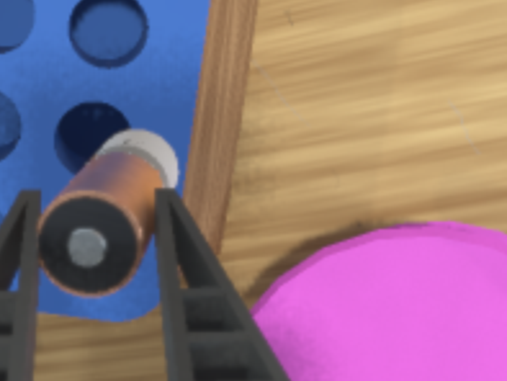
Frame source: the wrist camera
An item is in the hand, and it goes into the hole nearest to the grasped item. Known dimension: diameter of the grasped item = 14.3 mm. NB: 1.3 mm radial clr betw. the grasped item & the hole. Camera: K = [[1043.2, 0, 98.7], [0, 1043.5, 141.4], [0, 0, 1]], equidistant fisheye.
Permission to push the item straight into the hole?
Not yet. Swing the item's back end 9.6 degrees right, pivoting on its leading end. Move the item 7.7 mm left and 1.0 mm down in the image. Then guide it straight in.
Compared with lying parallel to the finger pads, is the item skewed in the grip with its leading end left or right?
Right
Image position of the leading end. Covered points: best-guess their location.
(137, 169)
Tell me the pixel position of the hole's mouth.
(93, 140)
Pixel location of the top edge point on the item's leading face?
(137, 129)
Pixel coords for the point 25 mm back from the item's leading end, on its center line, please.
(116, 201)
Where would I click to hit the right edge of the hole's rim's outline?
(133, 140)
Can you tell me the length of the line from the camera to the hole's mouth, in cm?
22.0 cm
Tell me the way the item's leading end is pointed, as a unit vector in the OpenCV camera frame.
[0.16, -0.17, 0.97]
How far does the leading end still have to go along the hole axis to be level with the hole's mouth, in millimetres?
Can't tell exactly when looking along the axis: about 31 to 54 mm. A look from the side would help.
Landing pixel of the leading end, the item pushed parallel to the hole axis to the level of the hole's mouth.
(130, 136)
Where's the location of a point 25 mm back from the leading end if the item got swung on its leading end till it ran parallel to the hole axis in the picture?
(144, 200)
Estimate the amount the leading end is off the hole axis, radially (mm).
7.7
